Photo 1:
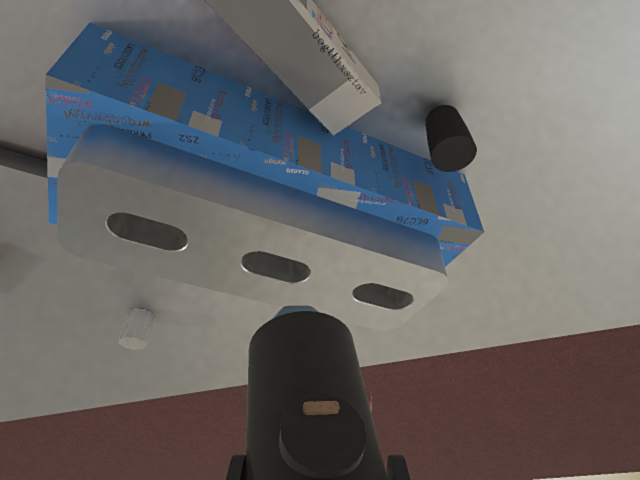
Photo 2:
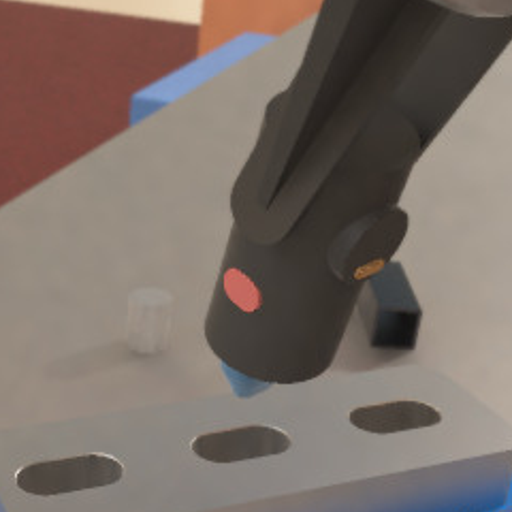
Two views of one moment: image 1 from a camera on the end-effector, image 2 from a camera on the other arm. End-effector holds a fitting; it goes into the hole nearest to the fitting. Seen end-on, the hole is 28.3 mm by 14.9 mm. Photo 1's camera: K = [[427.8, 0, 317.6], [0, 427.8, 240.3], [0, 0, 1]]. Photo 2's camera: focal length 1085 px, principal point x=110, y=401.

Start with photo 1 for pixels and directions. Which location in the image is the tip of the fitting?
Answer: x=297, y=311

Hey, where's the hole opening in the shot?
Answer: x=276, y=268

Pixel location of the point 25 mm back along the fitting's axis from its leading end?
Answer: x=304, y=369

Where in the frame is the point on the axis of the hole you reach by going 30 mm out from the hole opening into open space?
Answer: x=270, y=336

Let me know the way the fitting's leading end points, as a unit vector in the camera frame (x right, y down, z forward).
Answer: [-0.11, -0.55, 0.83]

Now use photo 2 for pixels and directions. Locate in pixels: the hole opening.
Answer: x=241, y=443

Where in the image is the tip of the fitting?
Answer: x=253, y=385

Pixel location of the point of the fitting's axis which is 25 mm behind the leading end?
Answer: x=279, y=310

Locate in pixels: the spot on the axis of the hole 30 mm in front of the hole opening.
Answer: x=253, y=345

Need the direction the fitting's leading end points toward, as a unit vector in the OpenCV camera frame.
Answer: [-0.15, 0.69, 0.71]

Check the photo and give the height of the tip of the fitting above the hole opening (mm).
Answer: 25.0

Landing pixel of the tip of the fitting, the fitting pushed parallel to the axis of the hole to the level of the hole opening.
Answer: x=242, y=468

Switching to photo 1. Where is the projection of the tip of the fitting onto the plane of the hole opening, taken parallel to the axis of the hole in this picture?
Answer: x=300, y=255

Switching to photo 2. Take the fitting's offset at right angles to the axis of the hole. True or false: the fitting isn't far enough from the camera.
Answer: True

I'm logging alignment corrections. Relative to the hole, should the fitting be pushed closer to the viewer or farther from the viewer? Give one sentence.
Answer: It should be pushed farther from the viewer.

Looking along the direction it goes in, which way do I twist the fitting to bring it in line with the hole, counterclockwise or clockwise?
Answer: Twist it 17.7° clockwise.

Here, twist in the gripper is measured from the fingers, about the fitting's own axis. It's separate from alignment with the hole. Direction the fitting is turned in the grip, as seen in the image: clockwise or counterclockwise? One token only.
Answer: clockwise

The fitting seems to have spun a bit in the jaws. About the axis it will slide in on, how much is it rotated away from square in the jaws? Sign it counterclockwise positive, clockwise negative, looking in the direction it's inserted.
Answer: -6.1°

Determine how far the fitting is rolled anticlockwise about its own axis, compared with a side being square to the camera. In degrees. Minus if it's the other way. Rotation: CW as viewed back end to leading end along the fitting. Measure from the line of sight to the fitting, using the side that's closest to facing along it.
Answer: -34.3

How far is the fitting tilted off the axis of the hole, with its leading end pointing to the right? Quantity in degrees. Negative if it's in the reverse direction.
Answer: -8.8

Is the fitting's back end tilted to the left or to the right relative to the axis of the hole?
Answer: right

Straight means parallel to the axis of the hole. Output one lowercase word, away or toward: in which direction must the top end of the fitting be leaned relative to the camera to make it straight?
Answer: away
